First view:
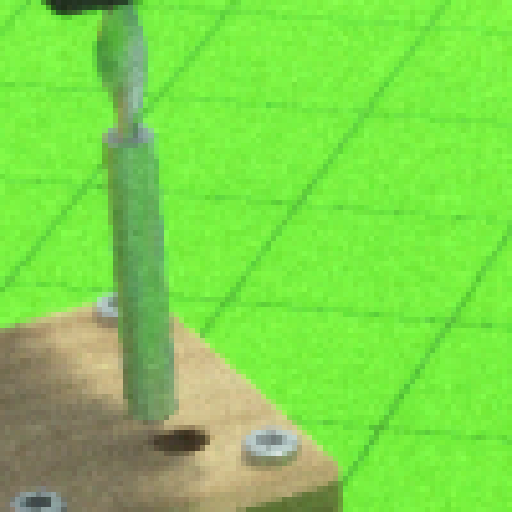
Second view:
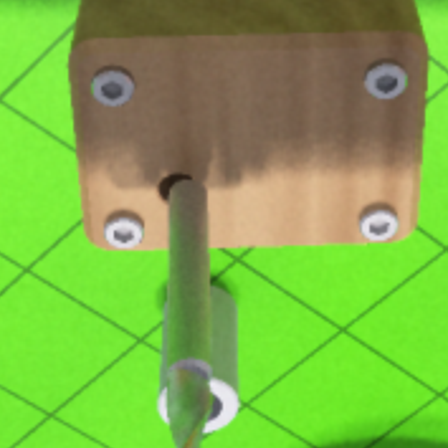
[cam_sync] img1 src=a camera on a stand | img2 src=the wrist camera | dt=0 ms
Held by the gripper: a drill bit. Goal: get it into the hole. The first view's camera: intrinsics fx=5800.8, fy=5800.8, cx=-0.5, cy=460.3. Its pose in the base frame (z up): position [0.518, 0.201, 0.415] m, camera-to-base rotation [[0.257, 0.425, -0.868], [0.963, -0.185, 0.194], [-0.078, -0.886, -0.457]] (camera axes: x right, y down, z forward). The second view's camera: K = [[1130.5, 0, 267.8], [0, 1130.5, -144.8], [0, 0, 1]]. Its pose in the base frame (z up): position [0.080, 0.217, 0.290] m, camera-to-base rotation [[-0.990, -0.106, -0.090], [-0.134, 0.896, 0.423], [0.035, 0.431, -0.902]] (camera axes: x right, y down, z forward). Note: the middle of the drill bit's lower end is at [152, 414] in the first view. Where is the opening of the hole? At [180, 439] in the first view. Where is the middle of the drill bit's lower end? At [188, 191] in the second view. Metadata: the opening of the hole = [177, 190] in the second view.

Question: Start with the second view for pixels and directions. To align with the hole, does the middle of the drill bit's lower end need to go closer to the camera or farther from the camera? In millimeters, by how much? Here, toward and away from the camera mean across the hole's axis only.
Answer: 2 mm farther

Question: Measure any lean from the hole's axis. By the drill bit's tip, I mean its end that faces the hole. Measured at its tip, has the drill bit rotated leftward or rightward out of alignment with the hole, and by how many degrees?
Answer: Leftward, 2°
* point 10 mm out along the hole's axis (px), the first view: [173, 338]
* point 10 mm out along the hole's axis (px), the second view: [174, 249]
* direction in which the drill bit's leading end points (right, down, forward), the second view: [-0.07, -0.43, 0.90]
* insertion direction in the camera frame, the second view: [-0.04, -0.43, 0.90]
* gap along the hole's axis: 2 mm
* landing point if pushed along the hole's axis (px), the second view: [188, 178]
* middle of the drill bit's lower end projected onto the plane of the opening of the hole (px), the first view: [154, 438]

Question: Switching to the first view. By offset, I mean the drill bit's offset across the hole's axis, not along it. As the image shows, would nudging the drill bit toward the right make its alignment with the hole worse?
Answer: No
